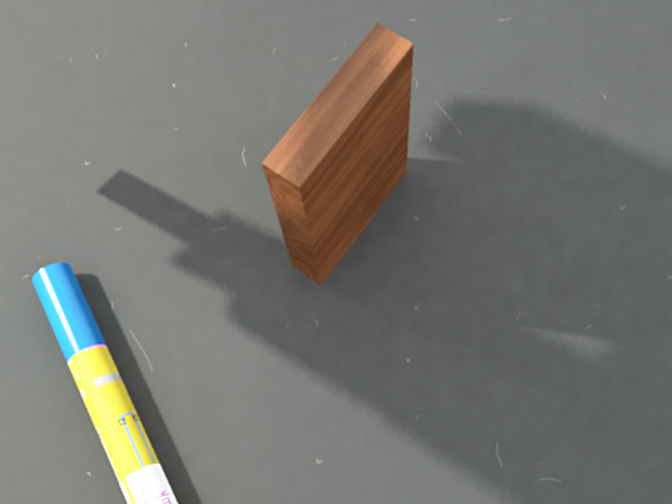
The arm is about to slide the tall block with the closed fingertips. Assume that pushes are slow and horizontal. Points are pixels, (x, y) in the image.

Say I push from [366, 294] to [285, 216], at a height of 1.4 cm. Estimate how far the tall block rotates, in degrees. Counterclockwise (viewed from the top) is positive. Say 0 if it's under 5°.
-45
